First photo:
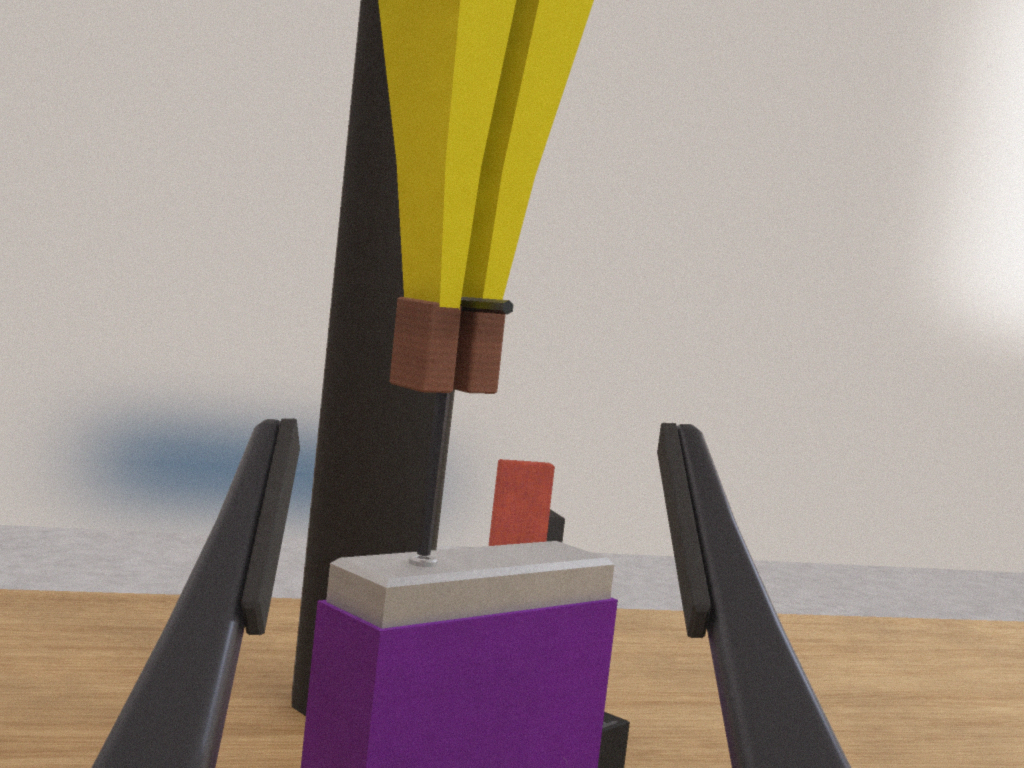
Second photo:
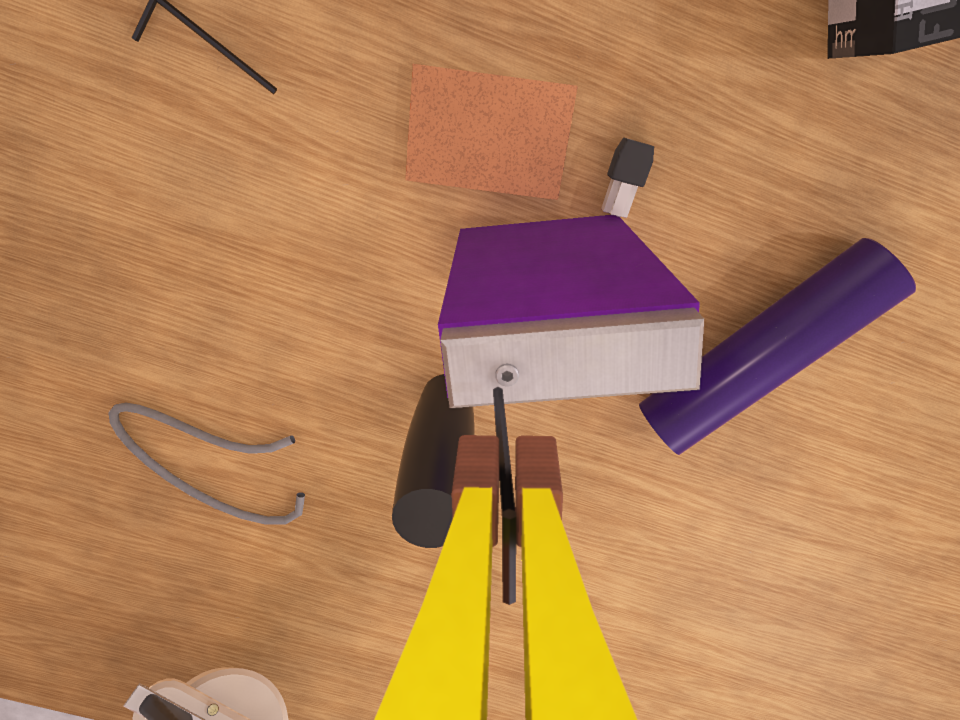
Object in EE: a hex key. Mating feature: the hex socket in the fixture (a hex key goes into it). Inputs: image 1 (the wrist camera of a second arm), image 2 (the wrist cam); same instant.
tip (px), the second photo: [497, 391]
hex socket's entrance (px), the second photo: [507, 376]
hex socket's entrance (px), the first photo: [423, 557]
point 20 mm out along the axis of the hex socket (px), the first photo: [432, 473]
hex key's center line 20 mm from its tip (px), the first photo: [434, 468]
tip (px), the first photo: [423, 554]
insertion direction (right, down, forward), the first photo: [-0.11, 0.99, 0.07]
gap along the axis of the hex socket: 1.7 mm

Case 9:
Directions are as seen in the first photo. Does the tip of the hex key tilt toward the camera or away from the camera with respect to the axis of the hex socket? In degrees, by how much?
2° toward

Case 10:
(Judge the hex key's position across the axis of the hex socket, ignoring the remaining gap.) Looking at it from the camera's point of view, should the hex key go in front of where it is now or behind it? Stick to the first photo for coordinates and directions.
behind
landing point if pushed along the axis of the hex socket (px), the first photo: [422, 561]
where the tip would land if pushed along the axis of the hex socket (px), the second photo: [497, 388]
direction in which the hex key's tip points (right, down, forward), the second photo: [-0.01, -0.41, 0.91]

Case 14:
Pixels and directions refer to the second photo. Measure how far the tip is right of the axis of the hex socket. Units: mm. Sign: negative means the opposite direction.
-2.8

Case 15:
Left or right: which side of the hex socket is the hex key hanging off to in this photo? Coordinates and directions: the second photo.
left

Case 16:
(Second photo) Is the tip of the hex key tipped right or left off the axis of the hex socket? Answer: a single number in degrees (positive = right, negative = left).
-2

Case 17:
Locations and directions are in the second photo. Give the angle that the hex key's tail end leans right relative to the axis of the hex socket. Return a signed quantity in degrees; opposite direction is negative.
2
